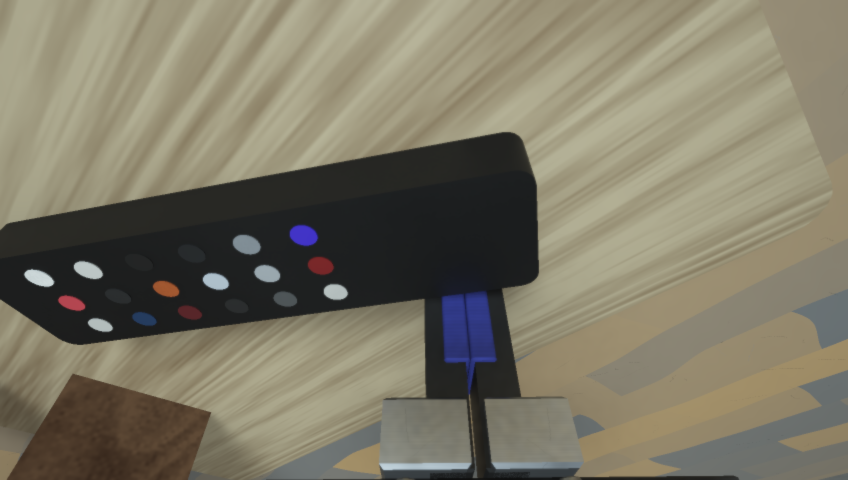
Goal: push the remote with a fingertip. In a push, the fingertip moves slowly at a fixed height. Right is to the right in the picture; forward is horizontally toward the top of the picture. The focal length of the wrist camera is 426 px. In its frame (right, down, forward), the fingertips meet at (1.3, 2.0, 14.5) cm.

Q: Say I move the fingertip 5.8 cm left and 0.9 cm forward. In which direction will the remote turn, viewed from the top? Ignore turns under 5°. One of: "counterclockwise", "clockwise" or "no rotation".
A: no rotation

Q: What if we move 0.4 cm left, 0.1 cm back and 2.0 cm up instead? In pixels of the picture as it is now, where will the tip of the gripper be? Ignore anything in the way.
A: (453, 353)

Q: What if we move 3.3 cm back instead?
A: (455, 350)
